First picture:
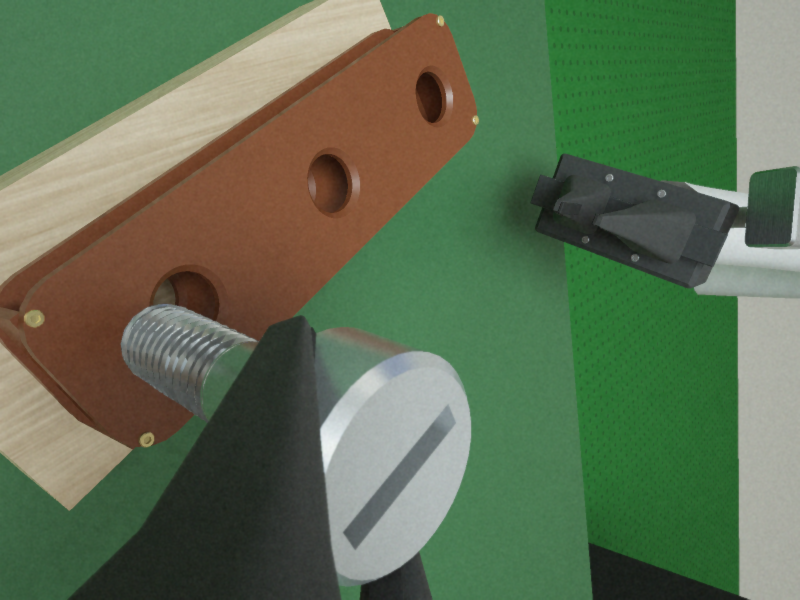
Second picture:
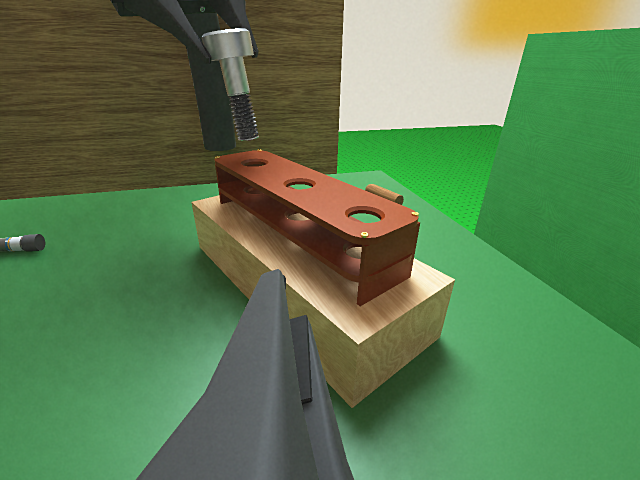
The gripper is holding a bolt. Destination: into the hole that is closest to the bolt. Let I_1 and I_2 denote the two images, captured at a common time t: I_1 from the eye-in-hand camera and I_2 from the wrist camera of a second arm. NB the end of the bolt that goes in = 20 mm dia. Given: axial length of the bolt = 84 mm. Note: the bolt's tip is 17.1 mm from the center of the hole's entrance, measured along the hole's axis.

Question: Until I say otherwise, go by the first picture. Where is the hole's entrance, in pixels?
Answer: [191, 306]

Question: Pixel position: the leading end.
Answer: [159, 340]

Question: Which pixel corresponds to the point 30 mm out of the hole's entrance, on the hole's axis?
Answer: [249, 315]

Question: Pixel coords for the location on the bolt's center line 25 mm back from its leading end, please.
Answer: [210, 368]

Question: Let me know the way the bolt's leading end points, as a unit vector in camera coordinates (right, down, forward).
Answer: [-0.72, -0.20, 0.66]

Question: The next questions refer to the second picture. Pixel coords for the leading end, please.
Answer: [248, 138]

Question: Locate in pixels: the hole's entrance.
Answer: [254, 162]

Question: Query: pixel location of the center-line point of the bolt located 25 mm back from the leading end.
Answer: [242, 109]

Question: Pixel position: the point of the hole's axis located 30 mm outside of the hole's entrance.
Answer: [251, 127]

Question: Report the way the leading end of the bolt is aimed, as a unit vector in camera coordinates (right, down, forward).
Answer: [0.12, 0.87, 0.47]

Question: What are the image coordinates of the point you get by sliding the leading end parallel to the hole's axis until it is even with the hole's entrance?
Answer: [250, 157]

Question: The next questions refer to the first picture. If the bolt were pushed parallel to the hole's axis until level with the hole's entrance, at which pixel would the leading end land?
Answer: [130, 333]

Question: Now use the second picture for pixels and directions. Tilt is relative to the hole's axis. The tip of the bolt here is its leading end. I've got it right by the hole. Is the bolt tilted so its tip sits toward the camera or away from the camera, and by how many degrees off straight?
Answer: Tip toward the camera, 2°

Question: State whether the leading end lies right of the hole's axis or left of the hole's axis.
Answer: Left

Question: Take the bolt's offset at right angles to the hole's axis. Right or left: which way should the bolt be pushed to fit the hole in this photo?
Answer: It should be pushed to the right.

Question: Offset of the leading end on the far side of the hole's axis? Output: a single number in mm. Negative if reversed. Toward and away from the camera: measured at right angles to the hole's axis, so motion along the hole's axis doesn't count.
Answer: 18

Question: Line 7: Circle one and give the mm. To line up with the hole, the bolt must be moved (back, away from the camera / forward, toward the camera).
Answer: Forward, toward the camera, 18 mm

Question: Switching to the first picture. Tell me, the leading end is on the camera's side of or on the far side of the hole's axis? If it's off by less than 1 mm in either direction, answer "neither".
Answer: Camera's side

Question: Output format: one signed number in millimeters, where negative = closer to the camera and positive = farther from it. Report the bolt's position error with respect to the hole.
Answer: -16

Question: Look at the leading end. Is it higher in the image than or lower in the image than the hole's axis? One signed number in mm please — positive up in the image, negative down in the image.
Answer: -10

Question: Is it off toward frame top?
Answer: No
